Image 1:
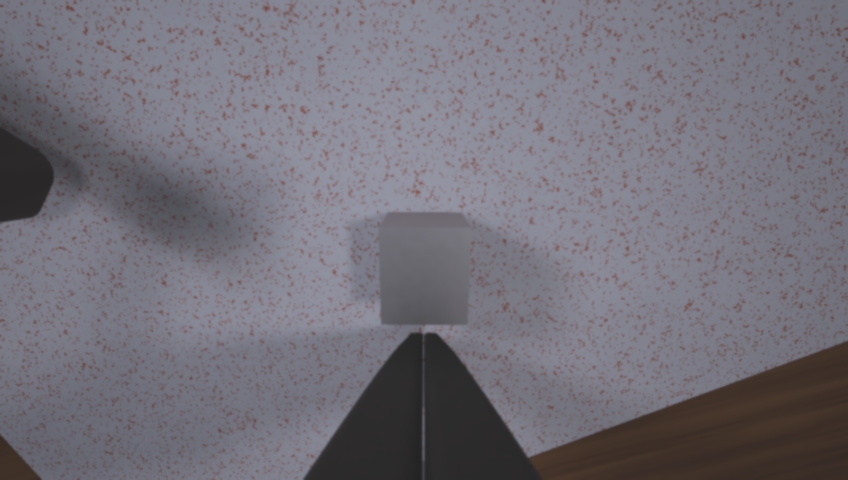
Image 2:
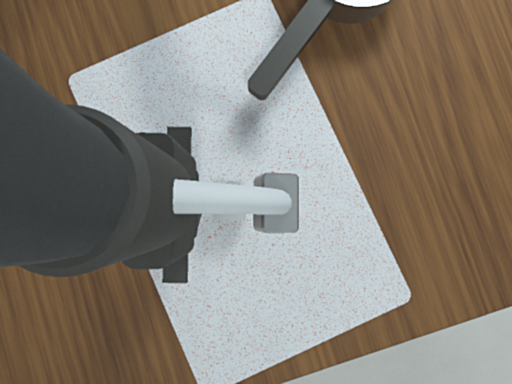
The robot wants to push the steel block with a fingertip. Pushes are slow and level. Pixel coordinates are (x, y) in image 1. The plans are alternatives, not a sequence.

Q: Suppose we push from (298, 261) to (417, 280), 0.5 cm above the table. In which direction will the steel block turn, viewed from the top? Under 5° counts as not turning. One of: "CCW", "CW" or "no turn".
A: CCW

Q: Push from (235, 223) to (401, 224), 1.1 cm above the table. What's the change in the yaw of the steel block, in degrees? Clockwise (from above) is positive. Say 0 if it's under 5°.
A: 33

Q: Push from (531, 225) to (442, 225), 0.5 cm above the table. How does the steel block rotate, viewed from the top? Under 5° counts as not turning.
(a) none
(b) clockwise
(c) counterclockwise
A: c

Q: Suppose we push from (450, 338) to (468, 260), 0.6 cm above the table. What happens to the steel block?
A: It slides, and turns counterclockwise by about 30° (seen from above).
